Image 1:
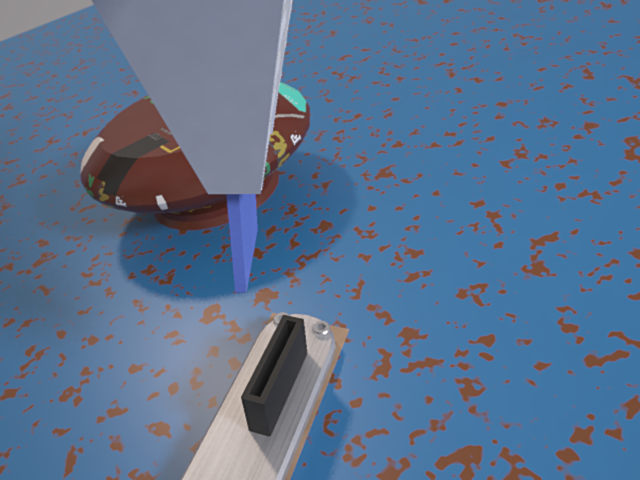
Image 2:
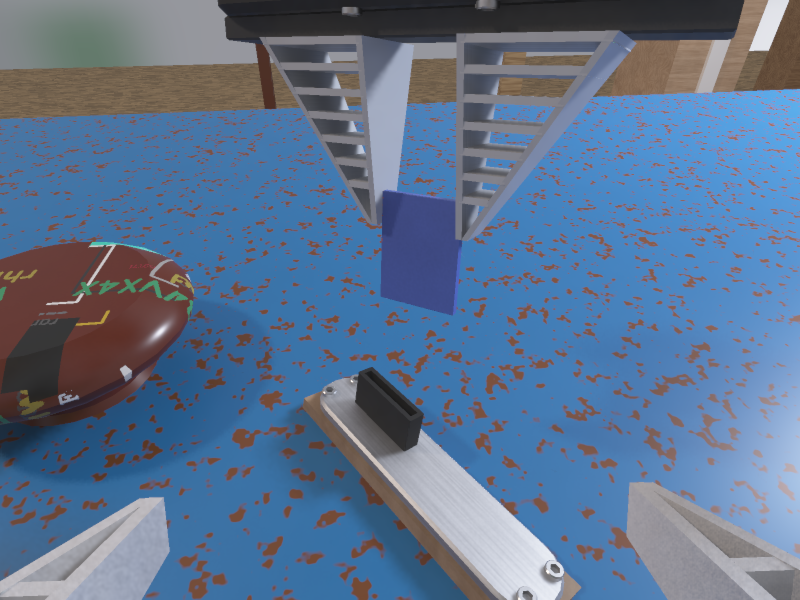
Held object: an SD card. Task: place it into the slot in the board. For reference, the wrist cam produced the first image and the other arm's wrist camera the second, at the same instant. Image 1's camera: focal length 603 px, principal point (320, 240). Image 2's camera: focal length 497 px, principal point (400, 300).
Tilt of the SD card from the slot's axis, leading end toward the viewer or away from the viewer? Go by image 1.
Toward
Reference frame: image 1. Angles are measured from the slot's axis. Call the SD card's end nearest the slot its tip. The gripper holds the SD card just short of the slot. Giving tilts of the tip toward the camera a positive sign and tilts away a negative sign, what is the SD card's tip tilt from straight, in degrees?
+8°
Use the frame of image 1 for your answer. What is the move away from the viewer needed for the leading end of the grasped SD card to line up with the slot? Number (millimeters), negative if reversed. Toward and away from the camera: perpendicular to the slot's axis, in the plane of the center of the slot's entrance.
4.3
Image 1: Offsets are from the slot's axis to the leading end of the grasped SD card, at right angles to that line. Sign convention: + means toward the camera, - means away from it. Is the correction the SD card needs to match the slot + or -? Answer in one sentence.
The correction is -.
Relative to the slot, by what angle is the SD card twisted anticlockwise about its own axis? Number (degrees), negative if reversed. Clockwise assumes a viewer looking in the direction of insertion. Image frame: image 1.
19
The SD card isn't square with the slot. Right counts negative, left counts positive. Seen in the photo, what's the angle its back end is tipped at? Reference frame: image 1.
-5°
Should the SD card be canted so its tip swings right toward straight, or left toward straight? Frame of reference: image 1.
Right
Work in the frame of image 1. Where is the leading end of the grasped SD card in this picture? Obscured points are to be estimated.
(247, 259)
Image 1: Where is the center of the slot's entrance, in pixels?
(274, 356)
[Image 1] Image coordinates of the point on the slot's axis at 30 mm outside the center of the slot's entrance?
(259, 268)
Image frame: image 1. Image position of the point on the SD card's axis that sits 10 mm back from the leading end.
(244, 217)
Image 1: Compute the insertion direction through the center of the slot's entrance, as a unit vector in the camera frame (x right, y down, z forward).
[0.06, 0.77, 0.64]
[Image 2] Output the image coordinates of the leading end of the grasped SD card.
(417, 305)
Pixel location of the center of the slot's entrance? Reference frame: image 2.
(389, 392)
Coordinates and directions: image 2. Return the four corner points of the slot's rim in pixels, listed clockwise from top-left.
(364, 373), (371, 370), (417, 412), (410, 416)
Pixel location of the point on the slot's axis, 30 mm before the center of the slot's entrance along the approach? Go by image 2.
(402, 317)
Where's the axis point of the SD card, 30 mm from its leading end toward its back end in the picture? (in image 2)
(422, 202)
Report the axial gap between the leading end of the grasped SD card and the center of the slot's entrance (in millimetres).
37.1 mm
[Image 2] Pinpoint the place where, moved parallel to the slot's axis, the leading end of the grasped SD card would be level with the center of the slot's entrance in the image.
(399, 400)
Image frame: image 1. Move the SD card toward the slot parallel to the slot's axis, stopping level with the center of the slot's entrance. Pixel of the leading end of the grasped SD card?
(267, 371)
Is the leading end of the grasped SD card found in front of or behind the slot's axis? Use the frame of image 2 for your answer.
In front
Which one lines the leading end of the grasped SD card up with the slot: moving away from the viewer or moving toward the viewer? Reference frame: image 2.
Away
